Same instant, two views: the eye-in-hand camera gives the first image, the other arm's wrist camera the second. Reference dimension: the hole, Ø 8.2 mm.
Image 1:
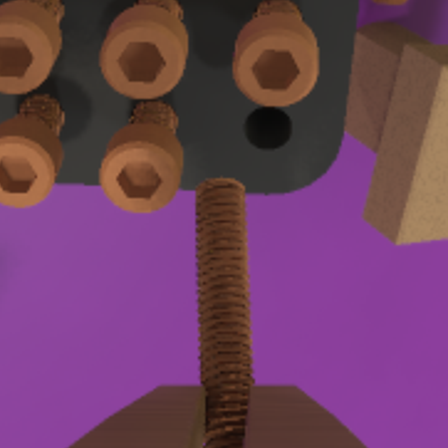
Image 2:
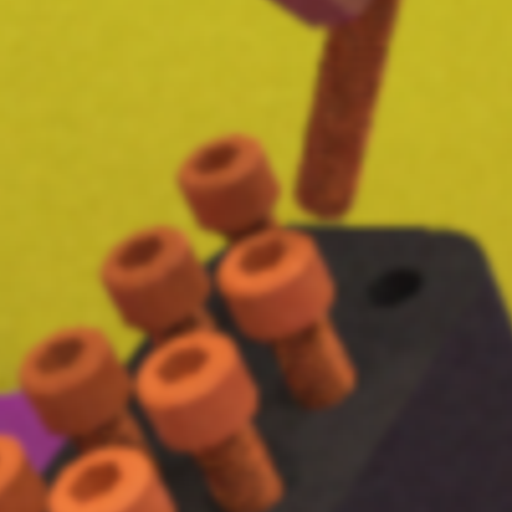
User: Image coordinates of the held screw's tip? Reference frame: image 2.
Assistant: (323, 200)
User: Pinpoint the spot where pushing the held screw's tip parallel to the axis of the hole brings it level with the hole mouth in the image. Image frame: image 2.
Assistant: (379, 323)
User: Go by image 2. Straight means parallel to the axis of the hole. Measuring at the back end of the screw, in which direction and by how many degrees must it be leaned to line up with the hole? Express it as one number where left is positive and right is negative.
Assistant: +26°
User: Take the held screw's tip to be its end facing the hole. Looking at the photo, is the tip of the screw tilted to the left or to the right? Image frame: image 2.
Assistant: To the left.
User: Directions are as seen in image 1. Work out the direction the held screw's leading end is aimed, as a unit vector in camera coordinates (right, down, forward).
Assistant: [-0.09, -0.93, 0.35]
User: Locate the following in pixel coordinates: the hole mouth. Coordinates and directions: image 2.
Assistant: (393, 287)
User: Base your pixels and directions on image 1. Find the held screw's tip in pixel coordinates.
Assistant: (220, 189)
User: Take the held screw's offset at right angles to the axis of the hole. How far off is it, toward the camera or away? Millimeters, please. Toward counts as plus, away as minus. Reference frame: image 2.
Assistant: +6.1 mm
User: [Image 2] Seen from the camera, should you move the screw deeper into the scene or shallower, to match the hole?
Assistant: Deeper
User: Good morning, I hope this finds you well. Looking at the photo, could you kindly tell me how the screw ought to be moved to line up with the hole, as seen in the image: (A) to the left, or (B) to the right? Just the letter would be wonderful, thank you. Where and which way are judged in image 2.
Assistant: B
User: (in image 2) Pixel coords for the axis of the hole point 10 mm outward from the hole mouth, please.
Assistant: (367, 229)
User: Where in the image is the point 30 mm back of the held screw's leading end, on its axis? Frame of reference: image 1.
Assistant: (226, 371)
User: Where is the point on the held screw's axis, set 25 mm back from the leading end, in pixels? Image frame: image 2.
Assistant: (356, 46)
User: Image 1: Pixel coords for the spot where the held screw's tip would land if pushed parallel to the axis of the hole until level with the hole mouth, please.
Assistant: (226, 133)
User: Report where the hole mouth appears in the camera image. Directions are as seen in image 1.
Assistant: (268, 128)
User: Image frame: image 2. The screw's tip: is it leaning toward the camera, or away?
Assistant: away
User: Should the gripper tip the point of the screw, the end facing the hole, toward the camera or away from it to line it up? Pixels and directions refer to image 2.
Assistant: Toward the camera
